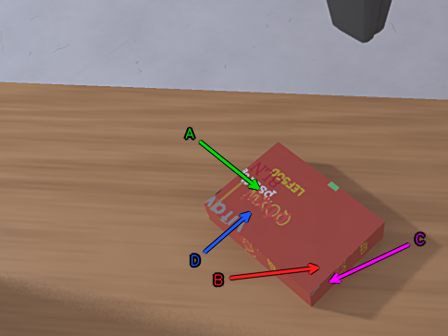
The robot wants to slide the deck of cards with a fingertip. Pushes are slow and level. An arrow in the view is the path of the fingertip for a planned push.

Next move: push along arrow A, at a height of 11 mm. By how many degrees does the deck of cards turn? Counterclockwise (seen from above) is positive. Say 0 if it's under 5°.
0
